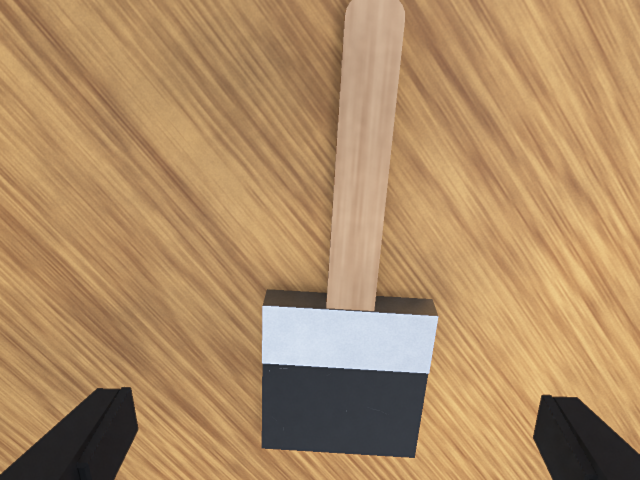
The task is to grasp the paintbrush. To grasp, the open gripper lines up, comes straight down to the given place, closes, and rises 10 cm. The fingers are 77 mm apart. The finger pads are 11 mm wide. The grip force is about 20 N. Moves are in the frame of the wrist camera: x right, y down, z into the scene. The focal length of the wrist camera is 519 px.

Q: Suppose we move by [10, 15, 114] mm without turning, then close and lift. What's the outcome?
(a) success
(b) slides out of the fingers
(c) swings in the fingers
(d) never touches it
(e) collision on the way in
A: a

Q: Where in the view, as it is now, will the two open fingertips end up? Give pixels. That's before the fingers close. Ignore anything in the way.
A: [257, 355] and [444, 358]
